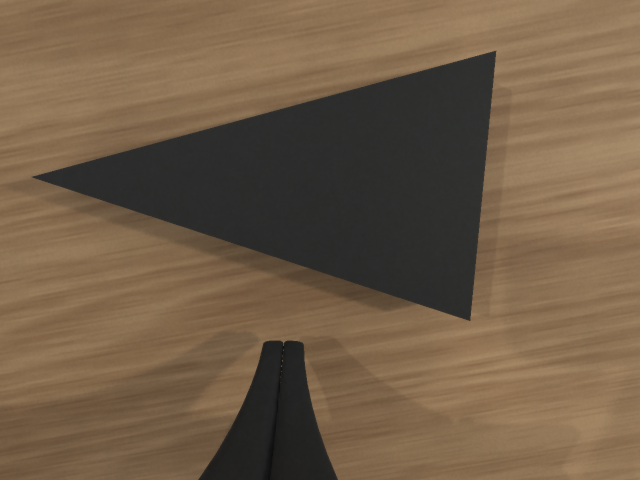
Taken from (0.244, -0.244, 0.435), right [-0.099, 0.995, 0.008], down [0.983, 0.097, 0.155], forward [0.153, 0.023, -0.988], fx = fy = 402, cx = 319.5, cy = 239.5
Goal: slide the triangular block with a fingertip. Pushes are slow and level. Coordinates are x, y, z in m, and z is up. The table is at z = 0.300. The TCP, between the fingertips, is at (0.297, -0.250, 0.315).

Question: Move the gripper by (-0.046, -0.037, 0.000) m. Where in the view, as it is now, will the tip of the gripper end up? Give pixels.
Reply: (172, 187)

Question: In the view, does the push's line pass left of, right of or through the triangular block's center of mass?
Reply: Left of it

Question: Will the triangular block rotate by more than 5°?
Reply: Yes
